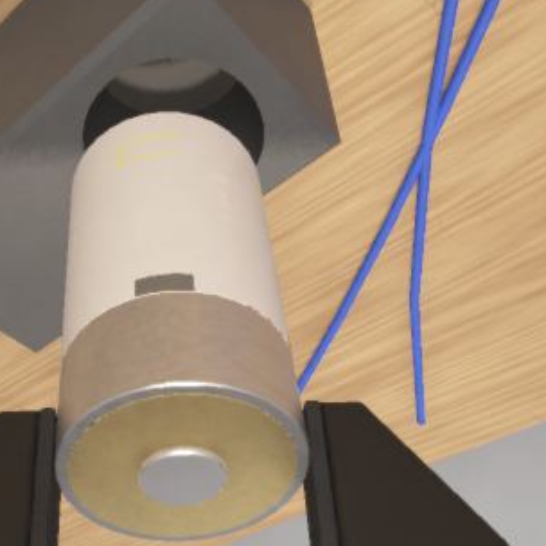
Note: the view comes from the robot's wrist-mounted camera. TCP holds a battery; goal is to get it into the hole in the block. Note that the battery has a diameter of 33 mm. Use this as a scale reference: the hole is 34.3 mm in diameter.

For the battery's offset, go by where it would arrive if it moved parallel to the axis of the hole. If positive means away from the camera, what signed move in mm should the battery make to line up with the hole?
+1.5 mm
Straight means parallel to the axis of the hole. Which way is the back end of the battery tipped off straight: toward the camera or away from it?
The back end is tipped toward the camera.
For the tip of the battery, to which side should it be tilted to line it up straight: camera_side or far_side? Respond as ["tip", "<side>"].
["tip", "camera_side"]
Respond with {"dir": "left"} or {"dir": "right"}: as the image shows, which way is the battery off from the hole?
{"dir": "left"}
